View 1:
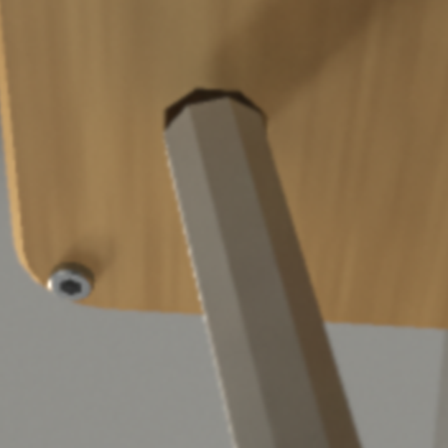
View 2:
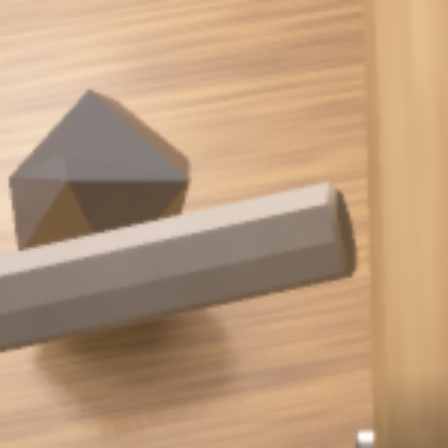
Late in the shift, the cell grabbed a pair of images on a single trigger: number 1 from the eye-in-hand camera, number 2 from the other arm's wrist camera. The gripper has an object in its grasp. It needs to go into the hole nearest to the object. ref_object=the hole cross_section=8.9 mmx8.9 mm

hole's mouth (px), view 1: (216,128)
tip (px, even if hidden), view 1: (212,133)
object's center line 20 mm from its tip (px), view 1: (259,309)
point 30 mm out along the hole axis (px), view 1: (192,411)
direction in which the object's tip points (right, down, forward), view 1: [-0.23, -0.71, 0.67]
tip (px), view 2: (346,228)
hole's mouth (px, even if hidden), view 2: (370,218)
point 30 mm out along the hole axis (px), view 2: (39,228)
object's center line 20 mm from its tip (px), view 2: (134,274)
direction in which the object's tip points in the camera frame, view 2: [0.96, -0.23, -0.14]
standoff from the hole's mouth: 2 mm
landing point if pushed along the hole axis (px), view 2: (370,227)
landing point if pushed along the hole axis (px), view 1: (214,116)

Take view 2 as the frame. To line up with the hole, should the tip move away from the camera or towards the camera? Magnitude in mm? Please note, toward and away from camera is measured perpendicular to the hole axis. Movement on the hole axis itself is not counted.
1 mm away

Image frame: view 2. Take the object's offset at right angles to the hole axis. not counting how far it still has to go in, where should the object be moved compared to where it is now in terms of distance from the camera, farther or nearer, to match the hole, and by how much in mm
farther, 1 mm

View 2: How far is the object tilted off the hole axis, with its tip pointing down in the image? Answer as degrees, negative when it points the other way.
-10

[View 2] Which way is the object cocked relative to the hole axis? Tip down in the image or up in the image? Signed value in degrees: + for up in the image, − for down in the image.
10

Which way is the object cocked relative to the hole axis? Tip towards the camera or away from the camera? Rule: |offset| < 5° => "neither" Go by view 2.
towards

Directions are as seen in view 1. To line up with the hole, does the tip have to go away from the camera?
yes

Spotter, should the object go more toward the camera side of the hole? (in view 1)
No

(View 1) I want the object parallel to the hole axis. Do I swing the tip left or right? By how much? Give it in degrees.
13° right

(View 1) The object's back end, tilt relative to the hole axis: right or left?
right
